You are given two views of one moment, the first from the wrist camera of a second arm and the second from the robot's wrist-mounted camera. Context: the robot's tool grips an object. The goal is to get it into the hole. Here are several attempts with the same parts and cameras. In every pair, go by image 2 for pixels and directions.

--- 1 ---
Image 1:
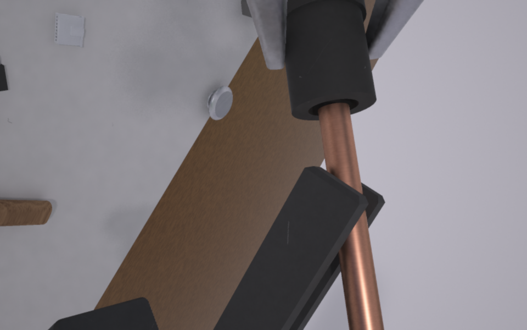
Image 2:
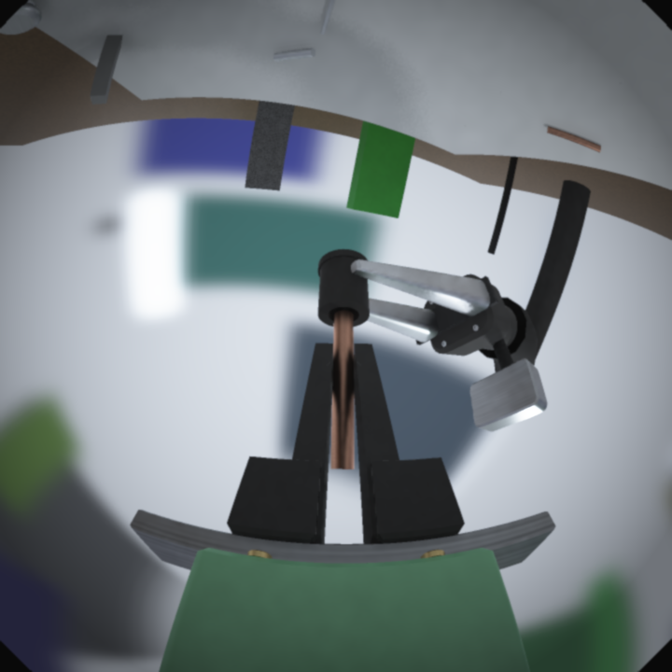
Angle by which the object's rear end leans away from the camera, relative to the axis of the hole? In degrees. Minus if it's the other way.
0.0
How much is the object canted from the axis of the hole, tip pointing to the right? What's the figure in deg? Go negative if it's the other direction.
0.0
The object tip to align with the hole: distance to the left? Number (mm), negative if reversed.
0

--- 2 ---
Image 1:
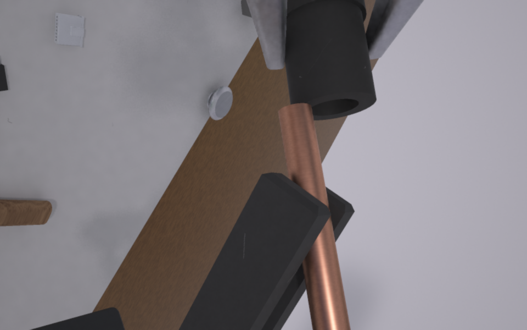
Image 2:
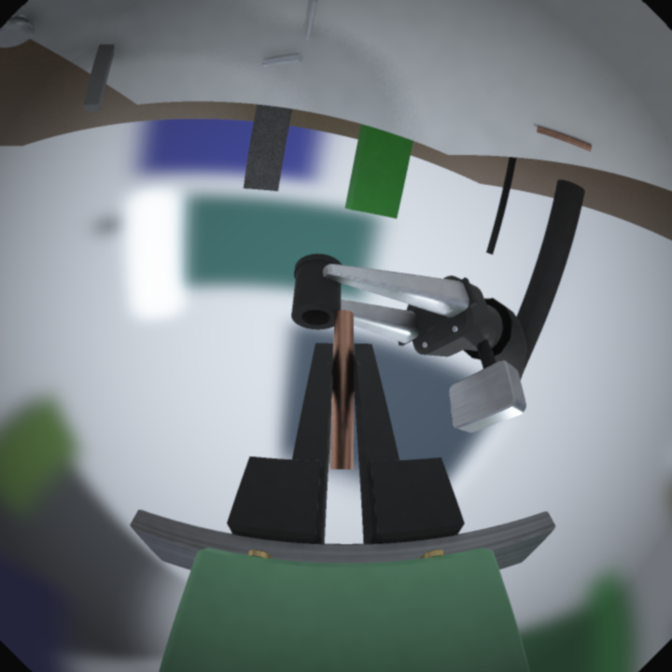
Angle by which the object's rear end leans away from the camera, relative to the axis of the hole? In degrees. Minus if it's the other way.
2.0
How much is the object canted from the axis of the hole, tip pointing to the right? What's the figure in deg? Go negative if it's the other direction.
0.3
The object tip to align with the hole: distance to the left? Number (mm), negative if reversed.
16
